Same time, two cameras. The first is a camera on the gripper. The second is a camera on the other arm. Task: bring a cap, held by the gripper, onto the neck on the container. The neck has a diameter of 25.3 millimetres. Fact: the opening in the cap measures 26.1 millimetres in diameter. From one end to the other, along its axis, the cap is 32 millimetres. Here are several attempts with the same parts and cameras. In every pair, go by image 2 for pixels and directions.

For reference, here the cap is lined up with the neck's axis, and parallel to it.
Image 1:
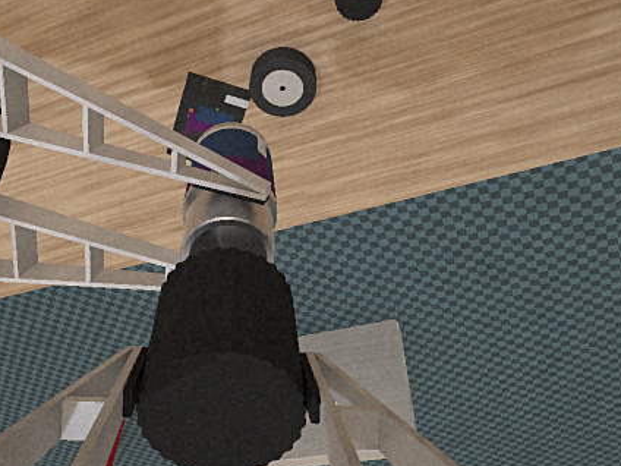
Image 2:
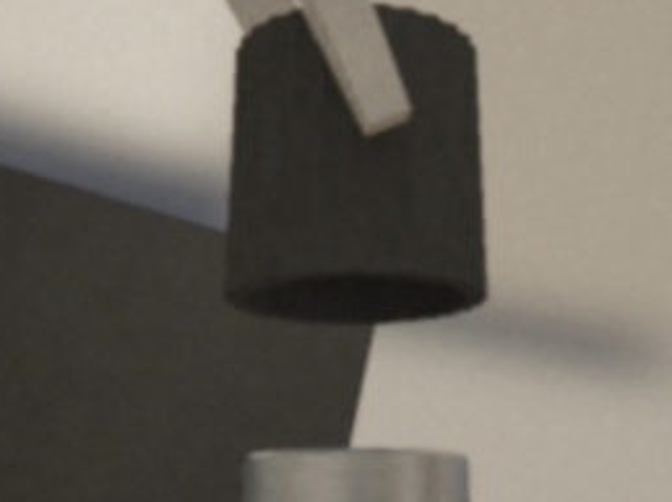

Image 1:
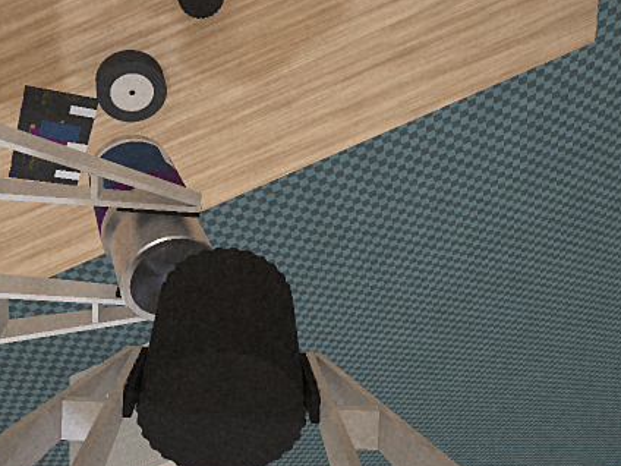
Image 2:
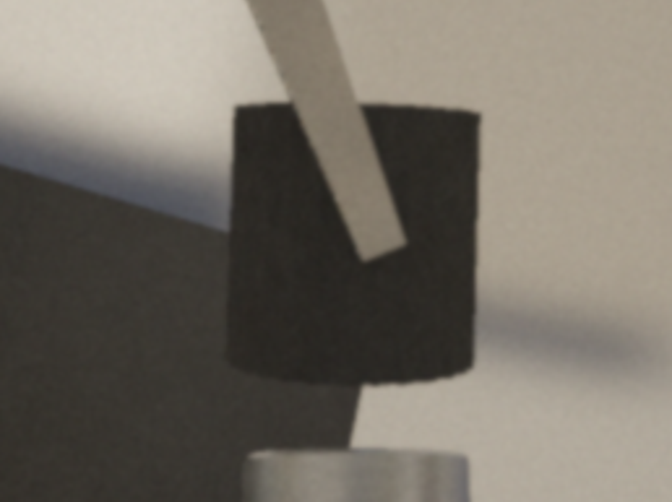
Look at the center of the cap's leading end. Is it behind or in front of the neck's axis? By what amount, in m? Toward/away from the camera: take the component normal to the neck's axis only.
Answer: 0.0101 m behind
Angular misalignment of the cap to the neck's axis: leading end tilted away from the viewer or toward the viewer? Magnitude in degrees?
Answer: 19.5° away
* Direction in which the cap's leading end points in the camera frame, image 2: [-0.03, 1.00, 0.00]

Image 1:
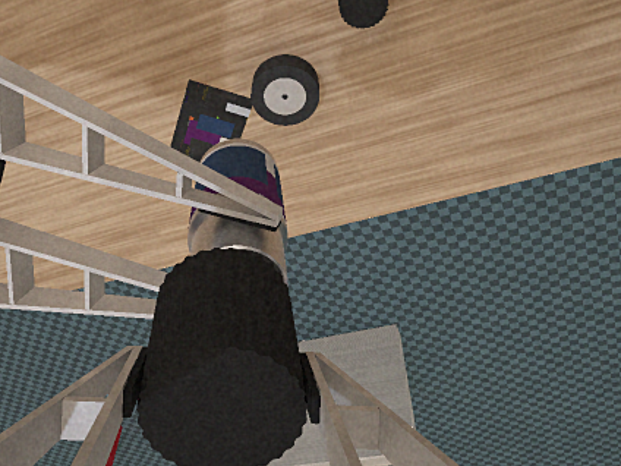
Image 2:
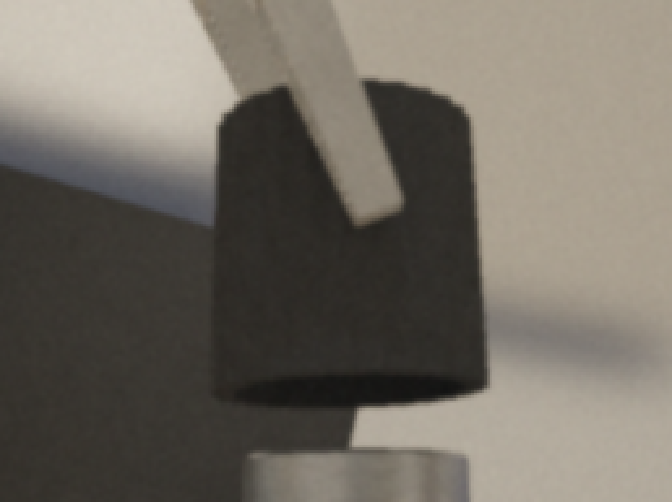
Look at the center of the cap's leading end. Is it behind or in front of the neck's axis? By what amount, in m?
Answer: 0.0032 m in front
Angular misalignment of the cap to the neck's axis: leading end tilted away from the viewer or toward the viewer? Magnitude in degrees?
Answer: 1.0° toward
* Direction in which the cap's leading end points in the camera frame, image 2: [0.03, 0.94, -0.35]

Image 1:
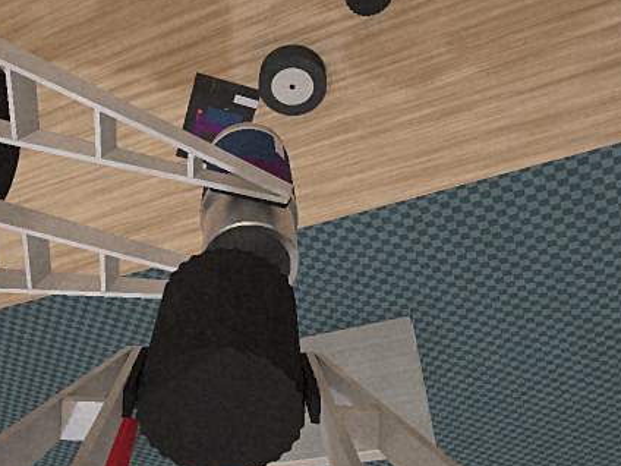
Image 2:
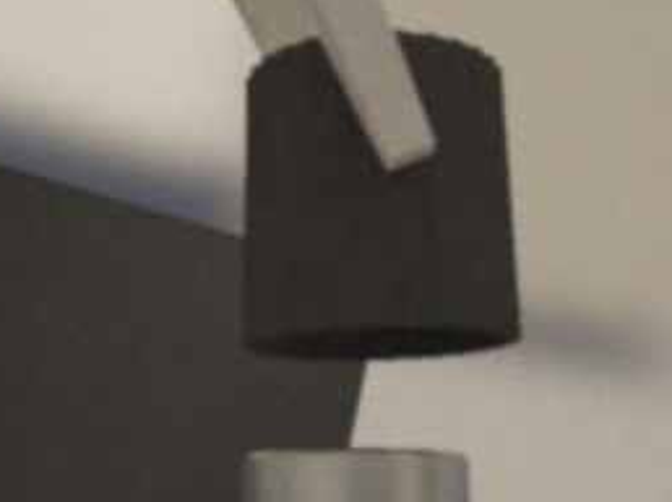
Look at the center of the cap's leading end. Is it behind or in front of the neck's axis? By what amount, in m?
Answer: 0.0048 m in front
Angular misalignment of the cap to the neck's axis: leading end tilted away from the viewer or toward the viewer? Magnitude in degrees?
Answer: 1.9° away
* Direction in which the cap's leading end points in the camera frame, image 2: [0.03, 0.95, -0.30]

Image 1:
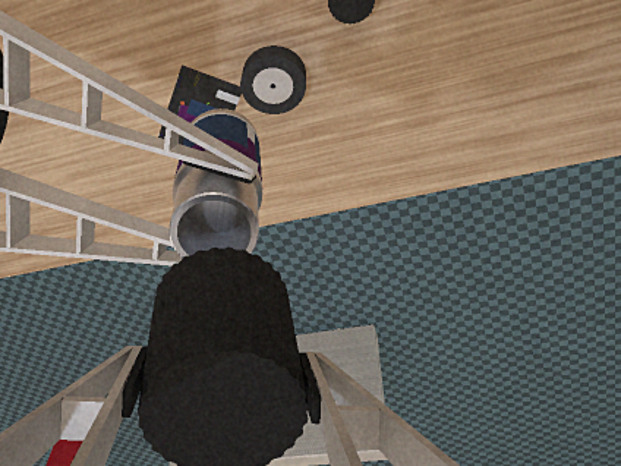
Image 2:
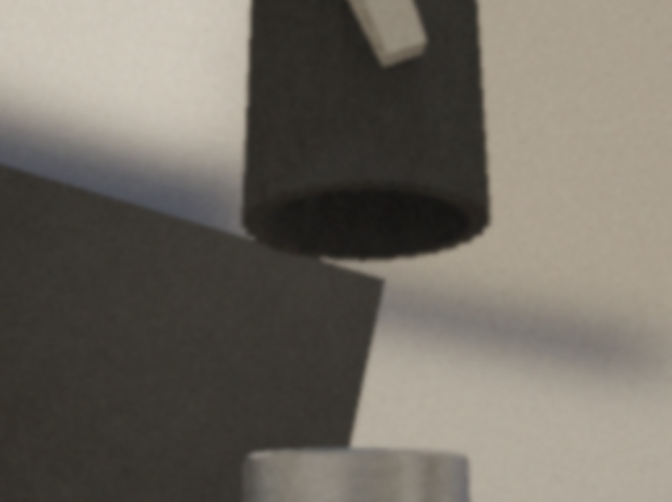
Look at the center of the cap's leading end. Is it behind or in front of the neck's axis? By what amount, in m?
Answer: 0.0033 m behind
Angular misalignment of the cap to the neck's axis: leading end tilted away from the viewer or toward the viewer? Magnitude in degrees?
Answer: 2.6° toward
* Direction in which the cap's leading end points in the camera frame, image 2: [0.02, 0.93, -0.38]

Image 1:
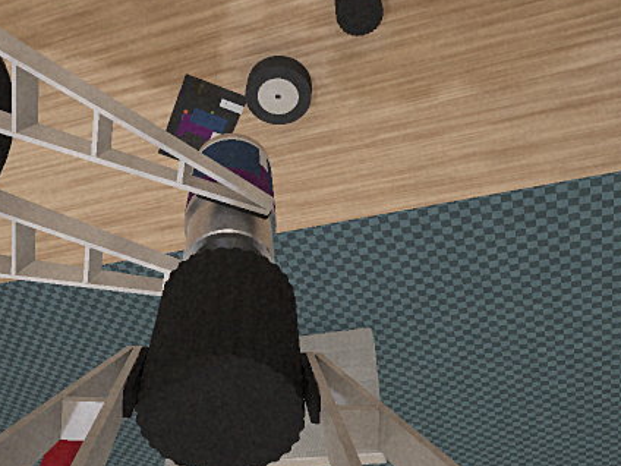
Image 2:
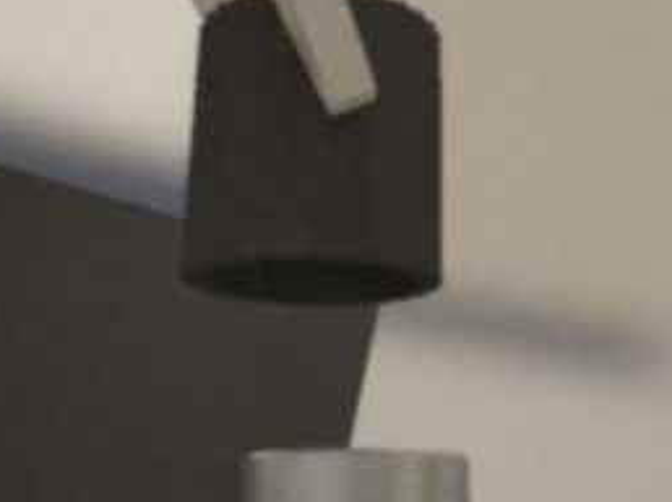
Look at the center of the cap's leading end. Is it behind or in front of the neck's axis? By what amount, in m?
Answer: 0.0002 m in front
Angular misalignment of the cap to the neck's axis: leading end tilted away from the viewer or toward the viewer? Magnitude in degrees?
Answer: 1.5° away
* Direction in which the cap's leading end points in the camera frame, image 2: [-0.01, 0.95, -0.31]
